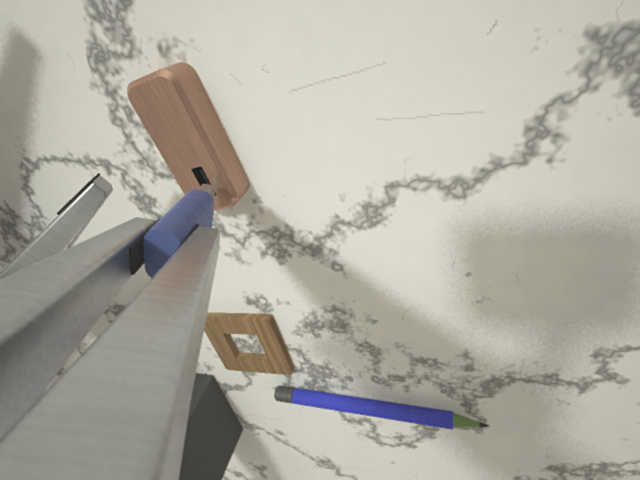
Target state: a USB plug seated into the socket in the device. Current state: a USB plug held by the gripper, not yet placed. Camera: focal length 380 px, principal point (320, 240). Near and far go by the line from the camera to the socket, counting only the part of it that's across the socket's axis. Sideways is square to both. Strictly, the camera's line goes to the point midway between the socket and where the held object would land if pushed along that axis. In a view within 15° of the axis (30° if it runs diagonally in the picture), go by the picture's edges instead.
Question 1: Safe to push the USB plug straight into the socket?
Not yet. Swing the USB plug's back end 18° farther from the camera, pivoting on its tip. Twist it 28° counterclockwise, as seen from its back end. Move the USB plug 6 mm up in the image and 1 mm farther from the camera. Then slide it straight in.
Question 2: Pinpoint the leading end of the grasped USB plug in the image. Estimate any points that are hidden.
(208, 199)
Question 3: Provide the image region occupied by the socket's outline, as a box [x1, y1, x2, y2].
[190, 166, 217, 197]
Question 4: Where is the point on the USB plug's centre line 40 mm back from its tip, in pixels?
(170, 247)
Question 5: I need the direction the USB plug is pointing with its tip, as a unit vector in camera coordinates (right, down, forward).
[0.00, -0.43, 0.91]
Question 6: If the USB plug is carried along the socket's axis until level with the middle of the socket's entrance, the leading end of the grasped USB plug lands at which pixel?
(216, 191)
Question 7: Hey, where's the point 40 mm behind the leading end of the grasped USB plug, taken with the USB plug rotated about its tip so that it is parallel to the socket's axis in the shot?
(142, 267)
